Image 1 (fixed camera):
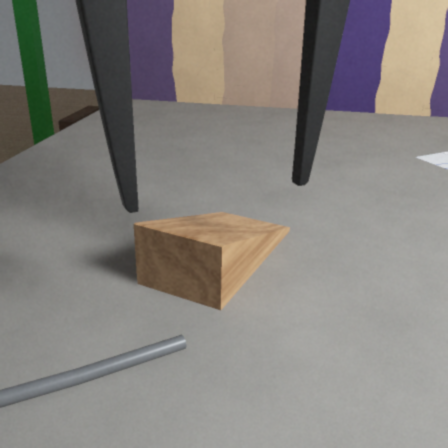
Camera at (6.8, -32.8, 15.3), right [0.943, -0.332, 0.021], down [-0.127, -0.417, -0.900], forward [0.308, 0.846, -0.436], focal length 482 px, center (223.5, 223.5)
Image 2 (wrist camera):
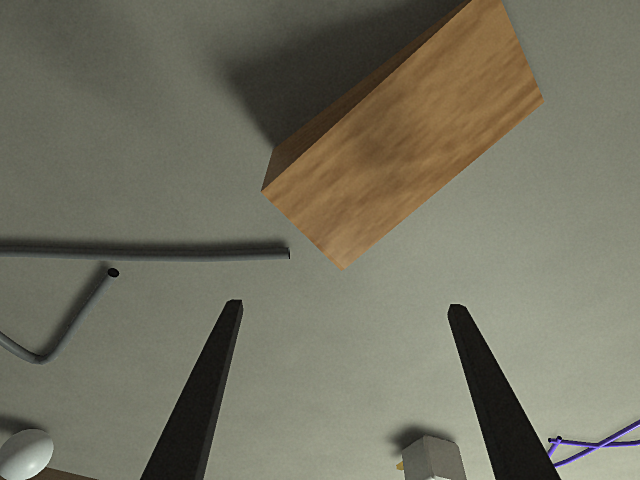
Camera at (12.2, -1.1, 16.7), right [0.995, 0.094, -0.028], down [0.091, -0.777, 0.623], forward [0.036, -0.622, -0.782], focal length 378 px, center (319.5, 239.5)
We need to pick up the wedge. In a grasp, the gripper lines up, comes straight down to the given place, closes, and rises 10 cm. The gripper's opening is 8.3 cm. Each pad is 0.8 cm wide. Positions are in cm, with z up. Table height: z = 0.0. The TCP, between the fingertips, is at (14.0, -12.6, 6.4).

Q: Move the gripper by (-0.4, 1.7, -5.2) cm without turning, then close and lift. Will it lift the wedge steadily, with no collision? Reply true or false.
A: false
